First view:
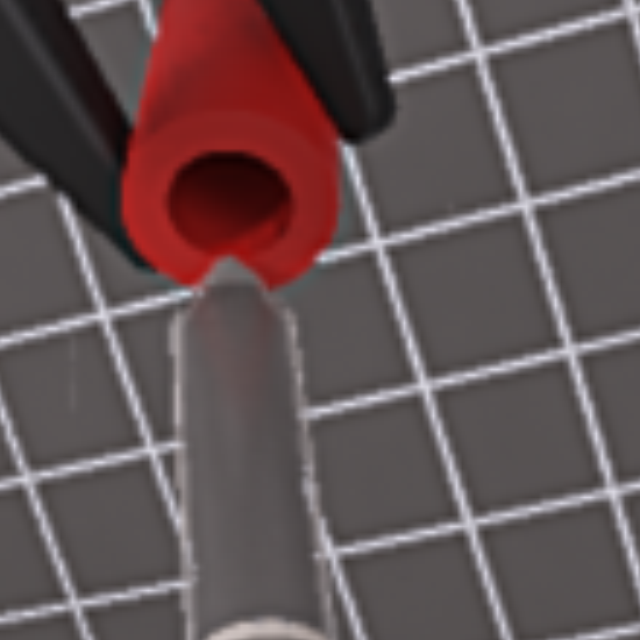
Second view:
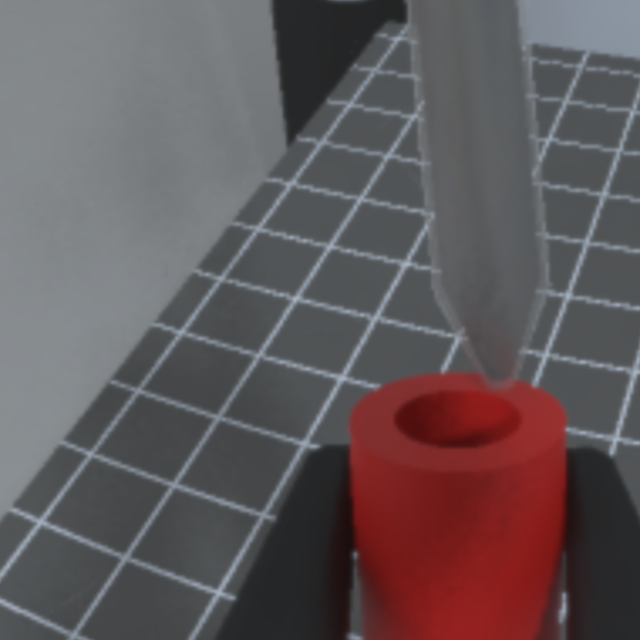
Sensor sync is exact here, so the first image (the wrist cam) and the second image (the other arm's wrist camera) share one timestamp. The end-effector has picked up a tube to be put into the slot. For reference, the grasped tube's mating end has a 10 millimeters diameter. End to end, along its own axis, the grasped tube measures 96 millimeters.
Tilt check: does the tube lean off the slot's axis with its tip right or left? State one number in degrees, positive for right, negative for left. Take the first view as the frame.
-6
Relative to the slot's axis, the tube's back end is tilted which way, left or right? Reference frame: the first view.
right
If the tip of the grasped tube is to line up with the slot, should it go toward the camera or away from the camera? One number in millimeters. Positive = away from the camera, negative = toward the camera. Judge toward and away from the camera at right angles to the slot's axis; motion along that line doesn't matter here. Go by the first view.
-6
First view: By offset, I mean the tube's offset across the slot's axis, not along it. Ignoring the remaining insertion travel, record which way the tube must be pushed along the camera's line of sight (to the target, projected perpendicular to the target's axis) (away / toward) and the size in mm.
Toward, 6 mm
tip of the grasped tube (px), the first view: [228, 269]
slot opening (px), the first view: [229, 205]
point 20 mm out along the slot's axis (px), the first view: [212, 346]
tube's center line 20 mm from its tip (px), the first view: [241, 416]
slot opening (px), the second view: [457, 418]
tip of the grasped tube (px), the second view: [500, 384]
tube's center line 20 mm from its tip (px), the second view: [480, 166]
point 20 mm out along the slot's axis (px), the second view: [455, 197]
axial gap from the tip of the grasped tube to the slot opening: 1 mm
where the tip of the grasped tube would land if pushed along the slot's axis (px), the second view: [500, 395]
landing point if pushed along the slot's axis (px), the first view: [229, 262]
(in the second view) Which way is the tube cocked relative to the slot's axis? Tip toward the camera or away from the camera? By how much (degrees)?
4° toward
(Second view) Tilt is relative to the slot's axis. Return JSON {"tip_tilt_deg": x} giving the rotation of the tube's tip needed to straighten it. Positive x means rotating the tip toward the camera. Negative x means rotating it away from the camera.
{"tip_tilt_deg": -4}
